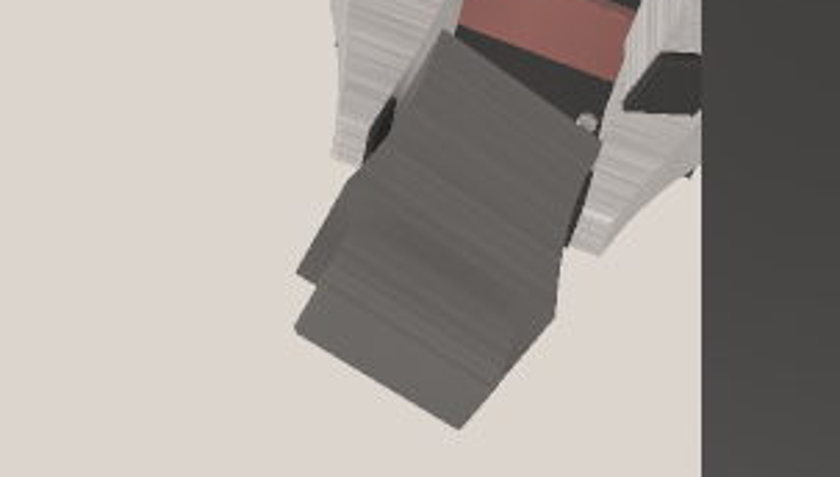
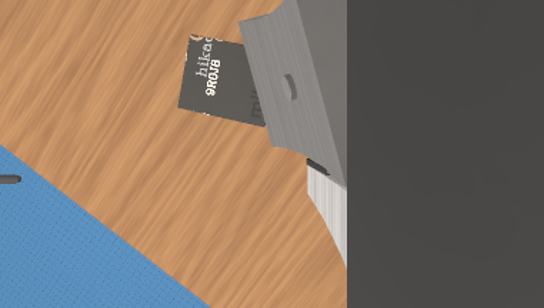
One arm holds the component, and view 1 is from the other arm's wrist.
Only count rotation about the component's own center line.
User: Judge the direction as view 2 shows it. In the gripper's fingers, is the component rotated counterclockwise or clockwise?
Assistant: Counterclockwise
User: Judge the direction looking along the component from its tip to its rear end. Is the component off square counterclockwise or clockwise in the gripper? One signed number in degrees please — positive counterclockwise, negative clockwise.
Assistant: -15
